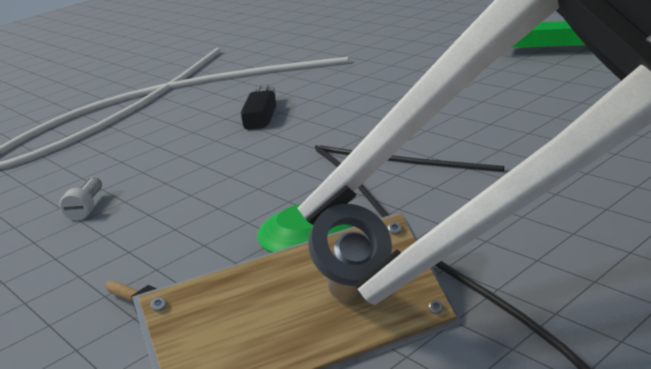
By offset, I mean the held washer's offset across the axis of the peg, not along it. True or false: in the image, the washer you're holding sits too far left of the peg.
True

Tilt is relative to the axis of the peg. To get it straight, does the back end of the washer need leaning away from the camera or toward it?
Away from the camera

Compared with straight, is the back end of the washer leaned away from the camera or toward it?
Toward the camera

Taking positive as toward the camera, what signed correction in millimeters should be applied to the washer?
-2.4 mm

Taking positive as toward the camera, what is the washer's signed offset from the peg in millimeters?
+2.4 mm

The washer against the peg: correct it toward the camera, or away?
away

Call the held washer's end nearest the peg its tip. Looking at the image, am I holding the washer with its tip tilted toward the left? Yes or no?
Yes

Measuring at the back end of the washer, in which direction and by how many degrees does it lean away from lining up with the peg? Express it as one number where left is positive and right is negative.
-11°

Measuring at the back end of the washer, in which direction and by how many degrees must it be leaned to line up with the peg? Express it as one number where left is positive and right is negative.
+11°
